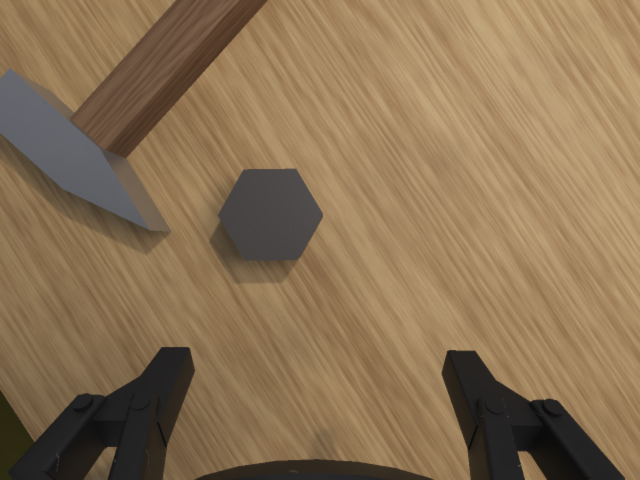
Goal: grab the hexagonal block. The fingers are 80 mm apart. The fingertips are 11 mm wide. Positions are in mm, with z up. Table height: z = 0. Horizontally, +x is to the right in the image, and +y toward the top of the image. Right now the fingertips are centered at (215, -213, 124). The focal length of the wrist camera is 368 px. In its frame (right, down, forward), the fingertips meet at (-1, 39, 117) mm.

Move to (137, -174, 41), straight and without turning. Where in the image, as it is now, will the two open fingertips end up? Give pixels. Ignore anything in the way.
(102, 239) and (249, 241)

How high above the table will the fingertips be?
41 mm

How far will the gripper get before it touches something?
All the way
